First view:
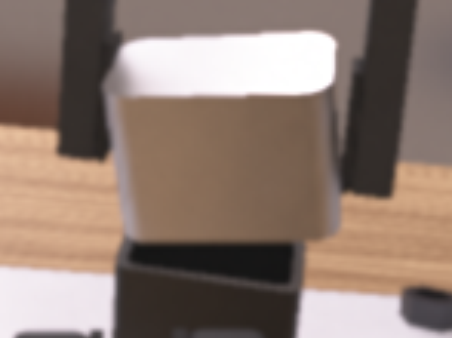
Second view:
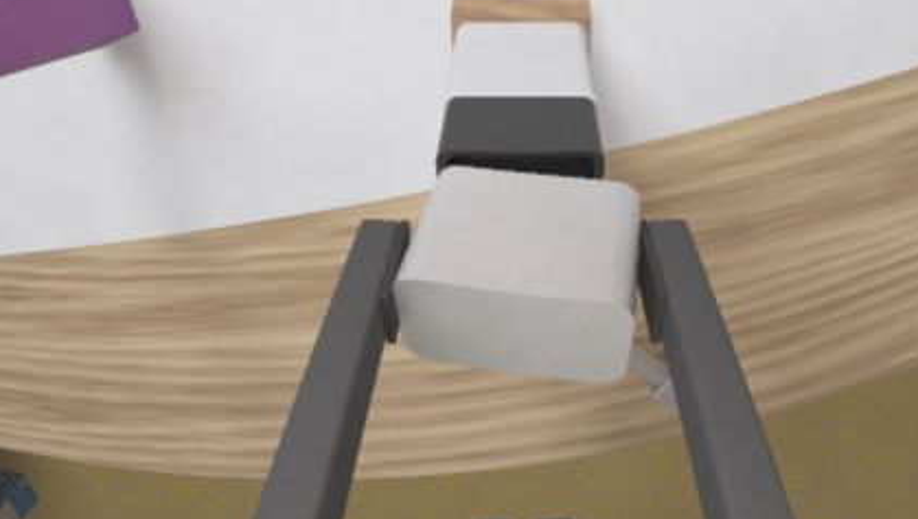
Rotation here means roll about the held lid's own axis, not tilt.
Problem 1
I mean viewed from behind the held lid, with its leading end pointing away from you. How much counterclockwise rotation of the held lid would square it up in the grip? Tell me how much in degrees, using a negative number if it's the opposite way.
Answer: 0
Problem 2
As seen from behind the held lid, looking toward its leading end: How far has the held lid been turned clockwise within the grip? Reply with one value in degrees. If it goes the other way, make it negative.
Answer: 0
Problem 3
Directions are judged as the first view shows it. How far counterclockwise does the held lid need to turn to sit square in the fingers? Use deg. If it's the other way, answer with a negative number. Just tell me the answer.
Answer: 0
